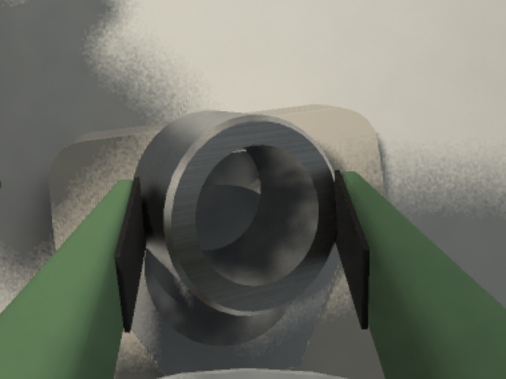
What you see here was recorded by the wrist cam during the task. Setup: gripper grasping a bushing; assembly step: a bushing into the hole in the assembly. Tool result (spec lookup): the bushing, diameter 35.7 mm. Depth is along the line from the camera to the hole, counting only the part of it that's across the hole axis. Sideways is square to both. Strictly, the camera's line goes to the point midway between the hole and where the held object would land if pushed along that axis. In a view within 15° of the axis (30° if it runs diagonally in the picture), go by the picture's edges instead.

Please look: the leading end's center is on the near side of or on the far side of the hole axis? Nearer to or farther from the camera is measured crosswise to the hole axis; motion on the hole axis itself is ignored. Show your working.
Leading end at (210,191), hole at (223,264)
Gap along the axis ≈ 6.4 mm
Pushed straight in, it lands at (207,186)
Its miss has a component of 78.2 px to the near side
Scale that way ≈ 4.4 px/mm
Offset = 78.2 / 4.4 = 17.8 mm
Answer: near side
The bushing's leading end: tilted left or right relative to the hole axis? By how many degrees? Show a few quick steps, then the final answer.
Leading end at (210,191)
20 mm back along its center line: (249,209)
If it were straight, that would be at (220,214)
The difference has a component of 28.7 px right
At about 5.35 px/mm, that's 28.7 / 5.35 = 5.4 mm
Its back end leans asin(5.4 / 20) = 16° that way, so its leading end points left
Answer: left, 16 degrees
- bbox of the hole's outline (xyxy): [144, 184, 300, 346]
